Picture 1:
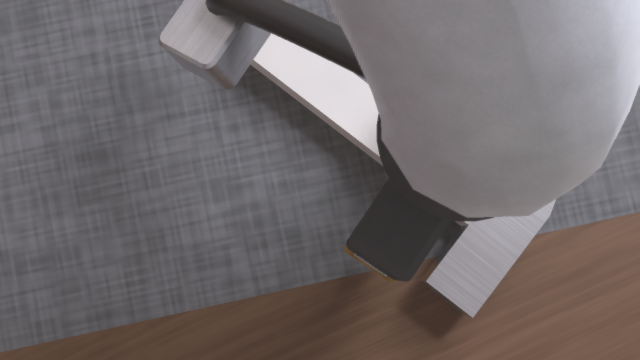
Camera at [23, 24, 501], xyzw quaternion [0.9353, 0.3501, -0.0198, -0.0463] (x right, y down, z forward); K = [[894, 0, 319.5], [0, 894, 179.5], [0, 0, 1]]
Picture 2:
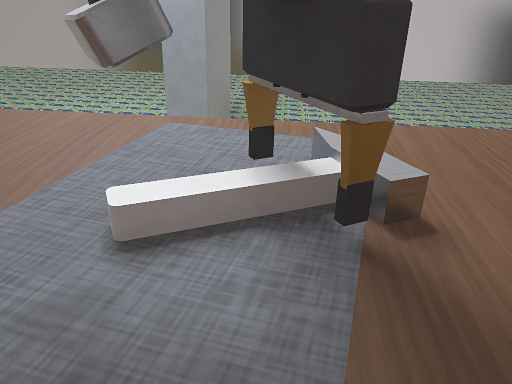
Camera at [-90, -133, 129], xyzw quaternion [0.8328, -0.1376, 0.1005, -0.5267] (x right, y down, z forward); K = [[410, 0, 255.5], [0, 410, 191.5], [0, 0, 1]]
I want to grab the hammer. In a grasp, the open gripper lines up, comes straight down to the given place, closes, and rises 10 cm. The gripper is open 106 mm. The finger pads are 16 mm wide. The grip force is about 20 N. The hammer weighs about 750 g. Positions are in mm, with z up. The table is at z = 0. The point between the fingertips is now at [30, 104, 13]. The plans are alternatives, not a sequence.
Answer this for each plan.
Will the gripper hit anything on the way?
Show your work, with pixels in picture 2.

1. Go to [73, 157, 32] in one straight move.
Path of the gripper's tip: [298, 182] to [321, 130]
Height above the table: 13 mm to 32 mm
After 33 mm, a finger hits the hammer at [374, 184].
Answer: Yes

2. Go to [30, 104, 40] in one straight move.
Path of the gripper's tip: [298, 182] to [301, 145]
Height above the table: 13 mm to 40 mm
Nothing is in the way.
Answer: No

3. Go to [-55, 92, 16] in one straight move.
Path of the gripper's tip: [298, 182] to [181, 202]
Height above the table: 13 mm to 16 mm
Nothing is in the way.
Answer: No
